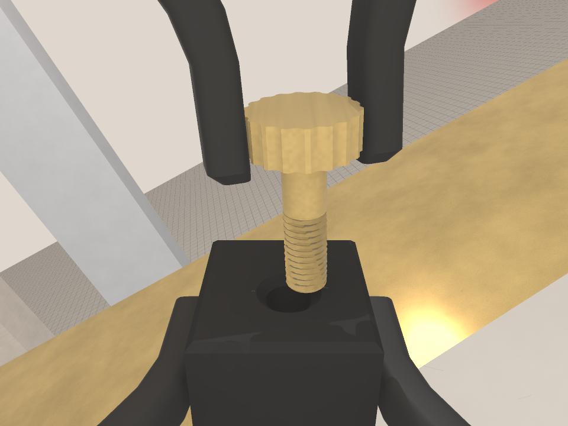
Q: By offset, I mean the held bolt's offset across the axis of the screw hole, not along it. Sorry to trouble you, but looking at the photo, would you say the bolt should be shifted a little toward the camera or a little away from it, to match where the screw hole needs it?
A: toward

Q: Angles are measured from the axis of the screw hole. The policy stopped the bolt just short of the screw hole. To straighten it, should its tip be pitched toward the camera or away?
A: Its tip should be pitched toward the camera.

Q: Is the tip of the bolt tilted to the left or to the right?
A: The tip is tilted to the right.

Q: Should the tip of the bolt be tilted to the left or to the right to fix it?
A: The tip should be tilted to the left.

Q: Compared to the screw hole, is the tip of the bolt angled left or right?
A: Right.

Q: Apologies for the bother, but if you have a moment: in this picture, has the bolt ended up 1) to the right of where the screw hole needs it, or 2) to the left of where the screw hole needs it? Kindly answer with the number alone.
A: 1

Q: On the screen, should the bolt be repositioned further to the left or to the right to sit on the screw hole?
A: It should be repositioned further to the left.

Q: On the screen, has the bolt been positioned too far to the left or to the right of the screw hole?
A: It has been positioned too far to the right.
